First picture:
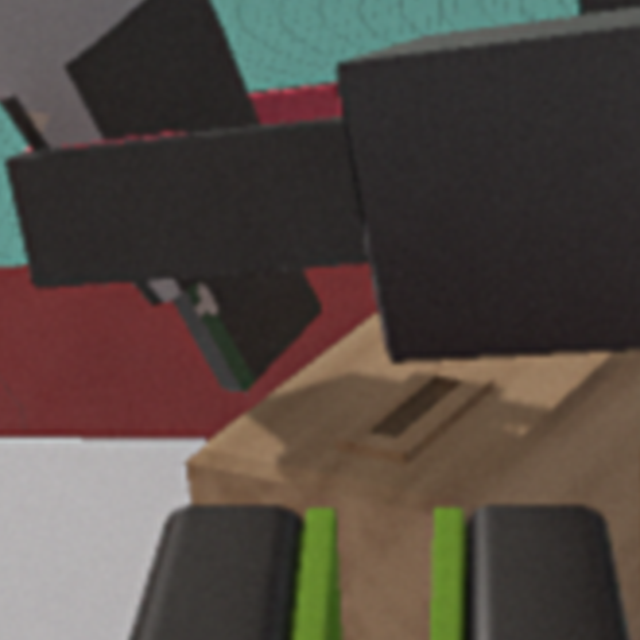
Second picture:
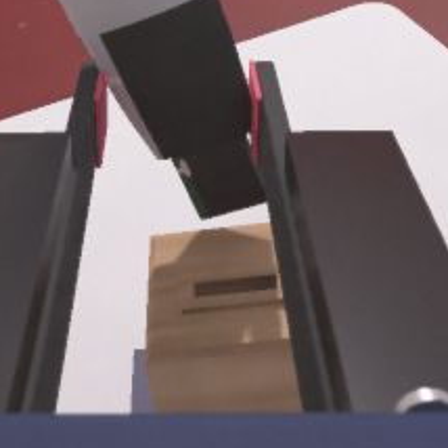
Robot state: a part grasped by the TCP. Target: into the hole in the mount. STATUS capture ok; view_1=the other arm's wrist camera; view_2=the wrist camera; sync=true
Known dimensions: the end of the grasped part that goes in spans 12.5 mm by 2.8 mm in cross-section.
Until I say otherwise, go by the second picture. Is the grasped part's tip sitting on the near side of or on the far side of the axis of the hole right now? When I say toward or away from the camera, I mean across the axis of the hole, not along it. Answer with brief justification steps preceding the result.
The second picture: tip at [236, 207], hole at [235, 285]
The first picture: tip at [275, 351], hole at [416, 405]
Let g be the gap along the axis, d the offset away from the second picture's camera, and s the offset to the right in the second picture
s ≈ 2.2 mm
In the second picture it looks 12.2 mm out along the axis: 0.73 g + 0.68 d - 0.01 s = 12.2
In the first picture it looks -12.8 mm across the axis (right is positive): -0.89 d + 0.45 s = -12.8
Solving: g = 2.3 mm, d = 15.5 mm
Answer: far side
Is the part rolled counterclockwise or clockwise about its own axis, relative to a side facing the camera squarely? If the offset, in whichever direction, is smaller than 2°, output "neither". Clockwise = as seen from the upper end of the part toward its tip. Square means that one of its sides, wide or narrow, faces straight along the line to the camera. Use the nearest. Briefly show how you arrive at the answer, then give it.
Across its tip, its midline runs from [204, 216] to [270, 198]
Square to the camera, that would run from [204, 223] to [269, 191]
So it's rolled about 23° clockwise
Answer: clockwise
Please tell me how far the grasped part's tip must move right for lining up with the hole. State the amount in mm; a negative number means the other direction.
-2.2
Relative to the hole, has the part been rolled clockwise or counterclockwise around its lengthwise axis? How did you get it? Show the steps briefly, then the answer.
Across its tip, its midline runs from [204, 216] to [270, 198]
Matched to the hole, that would run from [203, 219] to [270, 194]
So it's rolled about 11° clockwise
Answer: clockwise
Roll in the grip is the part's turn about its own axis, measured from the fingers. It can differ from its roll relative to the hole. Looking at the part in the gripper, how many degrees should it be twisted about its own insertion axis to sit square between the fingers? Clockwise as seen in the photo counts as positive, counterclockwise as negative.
-16°
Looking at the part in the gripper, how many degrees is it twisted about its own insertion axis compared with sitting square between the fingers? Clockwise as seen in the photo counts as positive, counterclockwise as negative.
16°
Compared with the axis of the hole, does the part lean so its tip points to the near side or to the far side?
near side
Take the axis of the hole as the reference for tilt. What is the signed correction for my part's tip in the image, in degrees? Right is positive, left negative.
-15°
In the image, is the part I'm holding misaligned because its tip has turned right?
Yes
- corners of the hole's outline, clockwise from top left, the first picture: [366, 432], [435, 374], [465, 380], [396, 438]
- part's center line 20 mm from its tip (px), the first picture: [177, 172]
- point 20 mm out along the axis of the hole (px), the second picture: [217, 181]
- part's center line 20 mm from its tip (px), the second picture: [186, 100]
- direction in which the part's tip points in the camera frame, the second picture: [0.41, 0.88, 0.25]
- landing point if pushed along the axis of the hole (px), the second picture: [238, 217]
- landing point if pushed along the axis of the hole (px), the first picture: [277, 373]
